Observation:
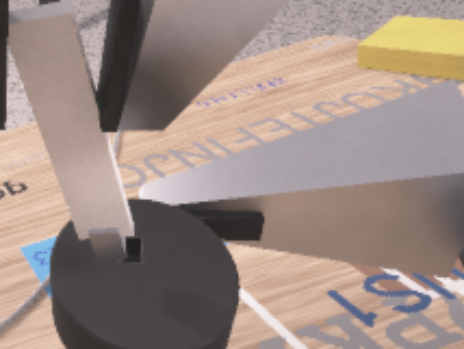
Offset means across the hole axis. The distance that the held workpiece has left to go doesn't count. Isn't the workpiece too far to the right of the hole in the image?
No
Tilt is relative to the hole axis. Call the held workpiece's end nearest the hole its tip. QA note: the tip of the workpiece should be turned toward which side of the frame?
Left
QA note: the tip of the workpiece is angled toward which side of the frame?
Right
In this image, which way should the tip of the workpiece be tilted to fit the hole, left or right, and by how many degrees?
Left, 11 degrees
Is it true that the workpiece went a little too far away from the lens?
No
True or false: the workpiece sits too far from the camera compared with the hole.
False
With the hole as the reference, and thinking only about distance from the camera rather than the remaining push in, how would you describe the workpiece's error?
Closer to the camera than the target
